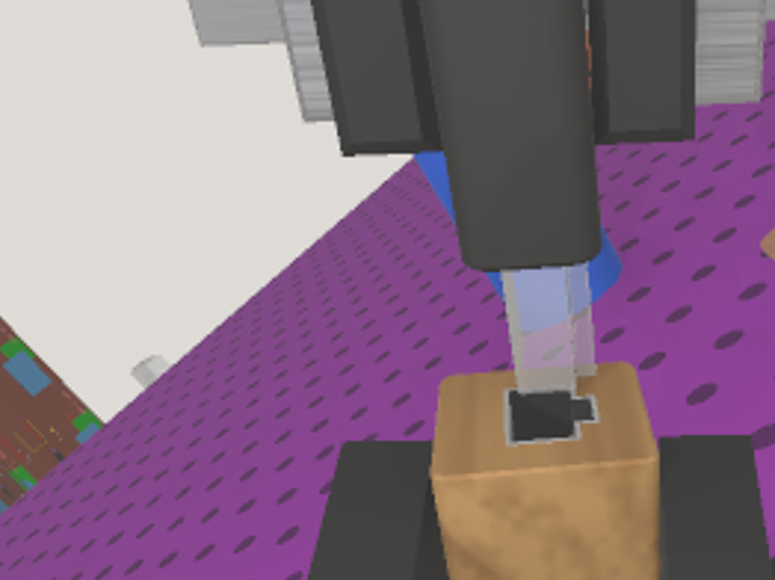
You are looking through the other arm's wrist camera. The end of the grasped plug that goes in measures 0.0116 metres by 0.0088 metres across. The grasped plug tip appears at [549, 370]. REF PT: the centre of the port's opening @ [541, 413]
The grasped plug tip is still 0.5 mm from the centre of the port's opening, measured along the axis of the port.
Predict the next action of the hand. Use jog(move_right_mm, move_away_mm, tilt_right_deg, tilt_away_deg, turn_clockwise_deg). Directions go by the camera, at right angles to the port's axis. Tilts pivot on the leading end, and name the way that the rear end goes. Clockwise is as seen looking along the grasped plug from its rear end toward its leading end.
jog(-1.3, -9.4, 2, 1, -4)

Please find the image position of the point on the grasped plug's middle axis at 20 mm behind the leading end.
[528, 198]

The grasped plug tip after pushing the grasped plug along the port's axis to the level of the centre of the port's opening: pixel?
[549, 374]

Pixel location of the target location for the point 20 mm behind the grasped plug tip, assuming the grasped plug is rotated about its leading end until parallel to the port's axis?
[533, 196]

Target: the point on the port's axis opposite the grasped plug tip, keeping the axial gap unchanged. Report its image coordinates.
[540, 408]
